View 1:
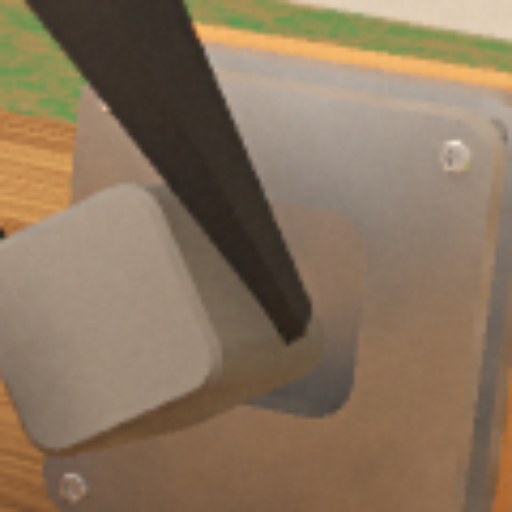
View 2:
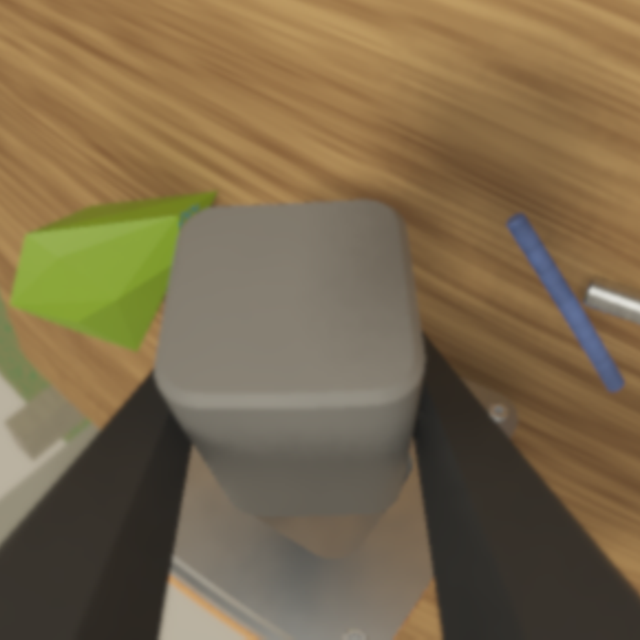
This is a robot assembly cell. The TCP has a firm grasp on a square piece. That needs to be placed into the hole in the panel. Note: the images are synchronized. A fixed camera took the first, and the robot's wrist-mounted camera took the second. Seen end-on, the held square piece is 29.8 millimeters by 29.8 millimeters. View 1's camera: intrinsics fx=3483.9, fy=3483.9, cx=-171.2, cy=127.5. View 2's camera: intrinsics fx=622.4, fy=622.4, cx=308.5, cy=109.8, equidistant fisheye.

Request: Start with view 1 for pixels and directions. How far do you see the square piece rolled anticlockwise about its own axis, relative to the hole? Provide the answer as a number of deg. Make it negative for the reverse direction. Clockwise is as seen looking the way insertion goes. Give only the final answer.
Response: 34
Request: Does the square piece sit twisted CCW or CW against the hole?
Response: It sits twisted 34° CCW.
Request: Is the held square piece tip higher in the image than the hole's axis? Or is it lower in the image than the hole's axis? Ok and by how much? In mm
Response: higher, 4.2 mm
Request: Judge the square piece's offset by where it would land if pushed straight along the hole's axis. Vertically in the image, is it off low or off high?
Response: High
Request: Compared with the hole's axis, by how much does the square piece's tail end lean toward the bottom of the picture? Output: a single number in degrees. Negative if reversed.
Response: -10
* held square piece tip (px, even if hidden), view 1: [206, 306]
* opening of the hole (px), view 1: [257, 303]
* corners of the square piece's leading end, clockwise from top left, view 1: [86, 257], [251, 179], [329, 356], [162, 431]
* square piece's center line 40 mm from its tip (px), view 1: [109, 319]
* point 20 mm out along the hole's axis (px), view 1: [213, 332]
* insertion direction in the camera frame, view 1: [0.43, -0.16, 0.89]
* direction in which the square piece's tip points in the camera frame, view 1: [0.42, 0.00, 0.91]
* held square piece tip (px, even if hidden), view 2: [314, 439]
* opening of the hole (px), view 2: [320, 474]
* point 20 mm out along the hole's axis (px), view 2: [322, 426]
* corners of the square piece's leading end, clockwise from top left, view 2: [242, 375], [386, 370], [396, 507], [233, 510]
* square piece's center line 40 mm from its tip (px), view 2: [293, 323]
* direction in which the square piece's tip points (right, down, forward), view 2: [0.07, 0.79, 0.61]
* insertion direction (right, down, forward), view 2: [-0.01, 0.87, 0.49]
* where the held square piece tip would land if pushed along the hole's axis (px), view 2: [312, 490]
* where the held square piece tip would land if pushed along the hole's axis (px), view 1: [255, 275]
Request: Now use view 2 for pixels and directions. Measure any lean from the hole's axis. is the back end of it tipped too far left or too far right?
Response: left
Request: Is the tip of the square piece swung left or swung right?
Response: It's swung right.
